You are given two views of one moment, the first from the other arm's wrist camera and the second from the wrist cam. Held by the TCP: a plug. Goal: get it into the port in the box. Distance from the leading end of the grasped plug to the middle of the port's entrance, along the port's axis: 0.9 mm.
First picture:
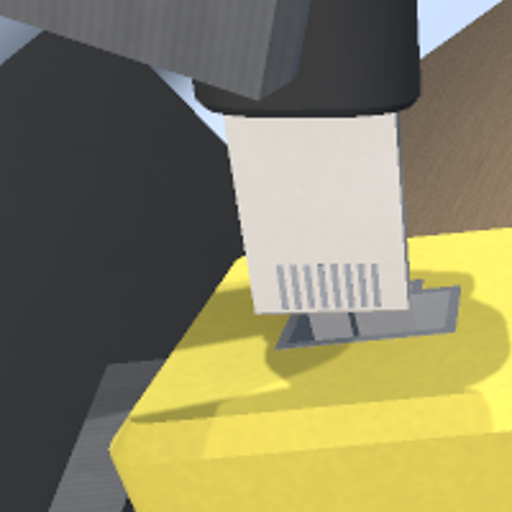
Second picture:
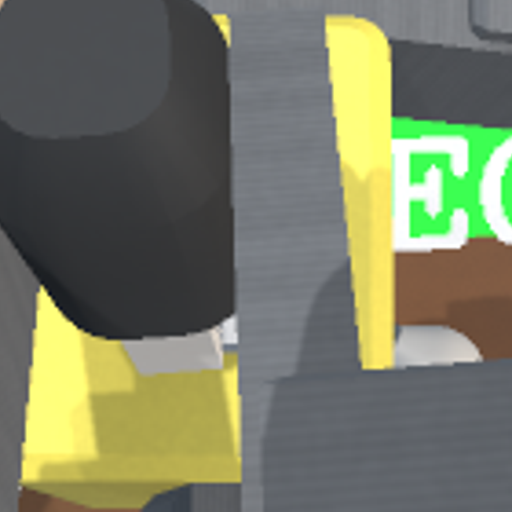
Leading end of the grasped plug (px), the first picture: x=336, y=298
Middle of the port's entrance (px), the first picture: x=372, y=316
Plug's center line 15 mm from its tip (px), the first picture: x=314, y=99
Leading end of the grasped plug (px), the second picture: x=179, y=303
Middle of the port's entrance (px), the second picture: x=206, y=271
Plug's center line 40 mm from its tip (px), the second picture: x=84, y=64
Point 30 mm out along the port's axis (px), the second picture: x=177, y=157
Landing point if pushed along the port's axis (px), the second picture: x=180, y=306
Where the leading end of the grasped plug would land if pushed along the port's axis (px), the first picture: x=339, y=309
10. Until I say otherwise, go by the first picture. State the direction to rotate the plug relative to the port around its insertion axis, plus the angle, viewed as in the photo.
clockwise, 5°
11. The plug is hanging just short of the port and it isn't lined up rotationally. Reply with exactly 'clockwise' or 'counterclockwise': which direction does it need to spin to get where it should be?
clockwise
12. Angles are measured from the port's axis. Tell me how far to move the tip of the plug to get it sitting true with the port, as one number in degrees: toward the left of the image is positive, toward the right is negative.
-7°
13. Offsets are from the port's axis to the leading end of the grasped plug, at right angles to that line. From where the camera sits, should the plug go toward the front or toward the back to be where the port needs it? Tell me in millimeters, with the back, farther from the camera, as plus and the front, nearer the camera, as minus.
-2.7 mm
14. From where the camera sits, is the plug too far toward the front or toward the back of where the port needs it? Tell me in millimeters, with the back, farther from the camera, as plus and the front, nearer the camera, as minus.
+2.7 mm
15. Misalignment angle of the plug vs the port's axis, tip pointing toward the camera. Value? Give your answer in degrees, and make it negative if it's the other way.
1
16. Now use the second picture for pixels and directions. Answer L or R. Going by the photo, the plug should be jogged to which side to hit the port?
R
